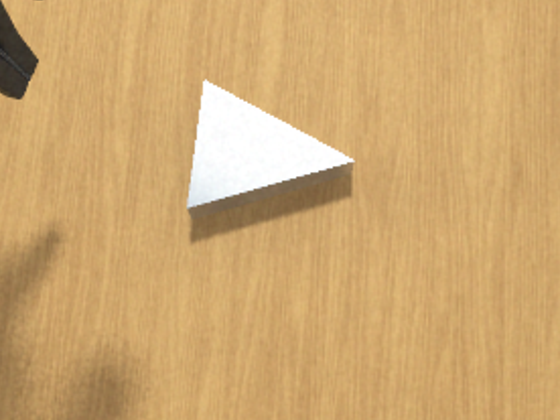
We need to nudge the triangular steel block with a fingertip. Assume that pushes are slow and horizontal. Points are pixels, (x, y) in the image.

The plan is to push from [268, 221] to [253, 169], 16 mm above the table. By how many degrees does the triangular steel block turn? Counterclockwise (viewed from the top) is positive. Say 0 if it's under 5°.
0
